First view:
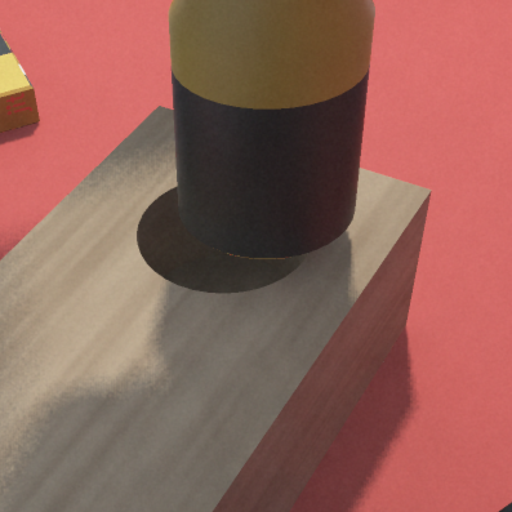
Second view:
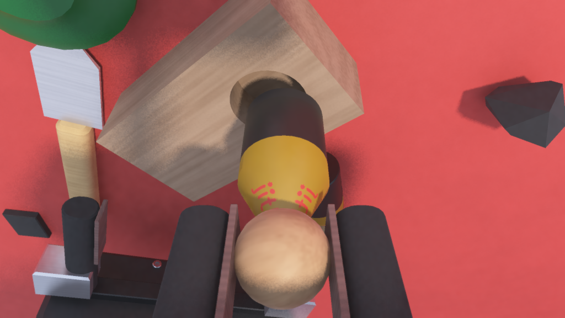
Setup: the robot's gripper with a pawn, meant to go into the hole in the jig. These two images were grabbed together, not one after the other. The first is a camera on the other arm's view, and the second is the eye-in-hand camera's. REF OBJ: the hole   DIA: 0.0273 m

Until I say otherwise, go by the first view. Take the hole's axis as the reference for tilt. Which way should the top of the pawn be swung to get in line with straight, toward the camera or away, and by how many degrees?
Toward the camera, 4°
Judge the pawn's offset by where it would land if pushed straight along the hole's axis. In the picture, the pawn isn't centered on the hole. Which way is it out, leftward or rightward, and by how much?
Rightward, 6 mm
